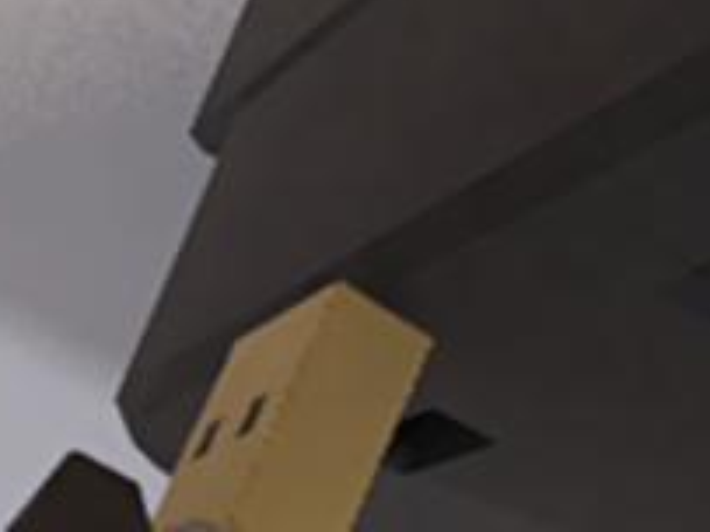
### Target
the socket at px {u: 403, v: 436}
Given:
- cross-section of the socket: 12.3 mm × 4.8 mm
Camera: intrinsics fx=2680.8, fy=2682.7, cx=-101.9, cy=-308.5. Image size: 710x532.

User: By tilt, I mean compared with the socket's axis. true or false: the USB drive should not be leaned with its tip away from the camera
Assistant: true
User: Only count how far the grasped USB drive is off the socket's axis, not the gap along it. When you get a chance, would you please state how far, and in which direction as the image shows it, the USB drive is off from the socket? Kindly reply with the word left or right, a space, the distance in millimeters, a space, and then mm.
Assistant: left 4 mm
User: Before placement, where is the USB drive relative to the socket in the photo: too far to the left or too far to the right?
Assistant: It's too far to the left.
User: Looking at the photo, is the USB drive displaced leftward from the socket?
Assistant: Yes
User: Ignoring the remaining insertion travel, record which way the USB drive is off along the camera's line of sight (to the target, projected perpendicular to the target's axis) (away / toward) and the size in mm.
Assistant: Toward, 15 mm
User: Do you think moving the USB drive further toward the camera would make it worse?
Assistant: Yes
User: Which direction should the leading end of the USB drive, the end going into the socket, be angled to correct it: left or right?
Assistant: left
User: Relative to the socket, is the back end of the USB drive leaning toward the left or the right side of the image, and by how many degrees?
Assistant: Toward the left side, 3 degrees
